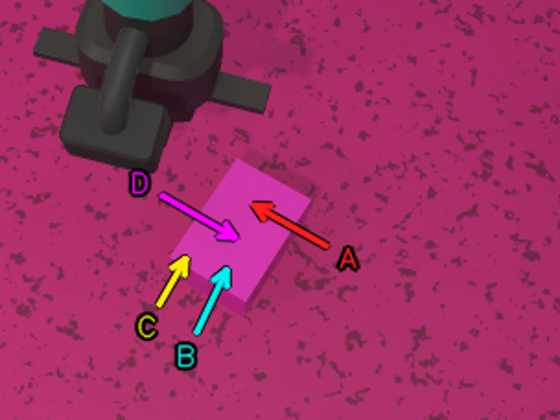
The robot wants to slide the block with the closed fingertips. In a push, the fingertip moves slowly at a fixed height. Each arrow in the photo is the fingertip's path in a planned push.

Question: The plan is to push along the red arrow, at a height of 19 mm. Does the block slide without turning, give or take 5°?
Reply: No.
